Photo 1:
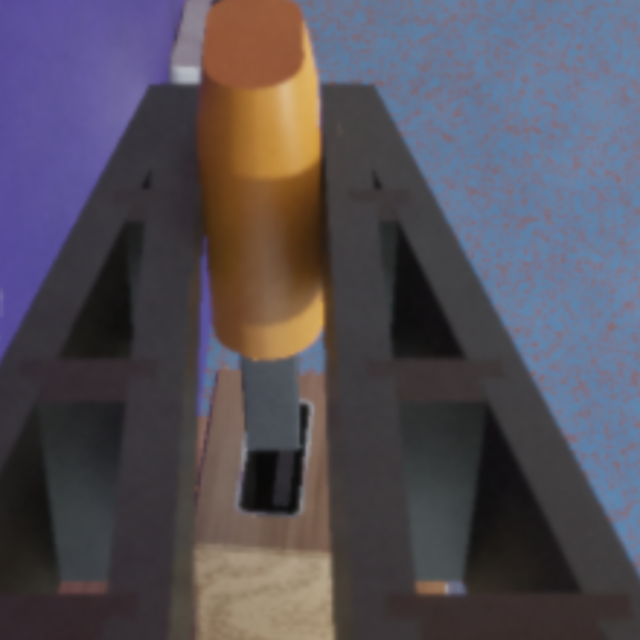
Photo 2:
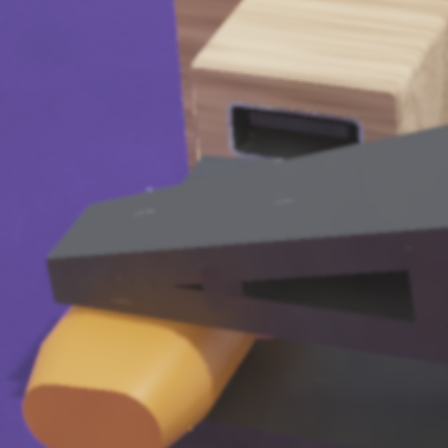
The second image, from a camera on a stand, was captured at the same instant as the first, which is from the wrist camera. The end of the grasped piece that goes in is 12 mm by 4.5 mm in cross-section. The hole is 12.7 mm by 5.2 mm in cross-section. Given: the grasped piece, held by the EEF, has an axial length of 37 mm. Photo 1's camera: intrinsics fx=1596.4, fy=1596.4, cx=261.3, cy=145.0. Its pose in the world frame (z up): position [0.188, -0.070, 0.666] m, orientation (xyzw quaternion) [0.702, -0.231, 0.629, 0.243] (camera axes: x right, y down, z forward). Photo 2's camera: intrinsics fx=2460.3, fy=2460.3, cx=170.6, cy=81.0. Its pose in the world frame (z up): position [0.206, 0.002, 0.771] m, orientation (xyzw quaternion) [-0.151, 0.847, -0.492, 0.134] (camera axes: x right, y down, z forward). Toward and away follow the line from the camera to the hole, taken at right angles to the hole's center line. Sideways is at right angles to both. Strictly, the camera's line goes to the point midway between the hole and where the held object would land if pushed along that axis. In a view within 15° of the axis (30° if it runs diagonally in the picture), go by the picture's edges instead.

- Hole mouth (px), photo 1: [275, 455]
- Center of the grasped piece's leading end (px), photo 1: [273, 397]
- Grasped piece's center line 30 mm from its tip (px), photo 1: [258, 119]
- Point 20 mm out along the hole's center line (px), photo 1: [272, 293]
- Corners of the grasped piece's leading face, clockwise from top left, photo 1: [247, 348], [298, 347], [300, 450], [246, 452]
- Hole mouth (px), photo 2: [295, 137]
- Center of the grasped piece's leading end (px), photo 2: [266, 178]
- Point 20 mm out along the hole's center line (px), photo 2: [215, 250]
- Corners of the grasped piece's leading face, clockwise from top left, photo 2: [201, 153], [323, 160], [331, 203], [210, 195]
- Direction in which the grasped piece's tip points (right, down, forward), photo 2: [0.40, -0.49, 0.78]
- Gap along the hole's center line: 7.4 mm
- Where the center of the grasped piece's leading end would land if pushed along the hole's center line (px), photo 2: [294, 138]
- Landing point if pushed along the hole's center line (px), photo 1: [274, 454]
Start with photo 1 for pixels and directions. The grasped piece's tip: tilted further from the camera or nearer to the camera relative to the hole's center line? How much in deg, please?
Nearer, 1°
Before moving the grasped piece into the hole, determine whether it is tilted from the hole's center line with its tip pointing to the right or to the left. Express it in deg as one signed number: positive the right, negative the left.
1
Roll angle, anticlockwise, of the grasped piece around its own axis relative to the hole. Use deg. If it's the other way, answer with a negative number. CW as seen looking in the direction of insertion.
6
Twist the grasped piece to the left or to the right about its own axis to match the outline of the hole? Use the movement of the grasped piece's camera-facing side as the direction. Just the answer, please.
Left
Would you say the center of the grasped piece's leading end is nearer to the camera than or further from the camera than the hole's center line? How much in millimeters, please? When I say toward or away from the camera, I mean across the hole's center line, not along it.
Further, 0.1 mm
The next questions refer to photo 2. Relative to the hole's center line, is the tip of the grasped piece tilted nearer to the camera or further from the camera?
Nearer
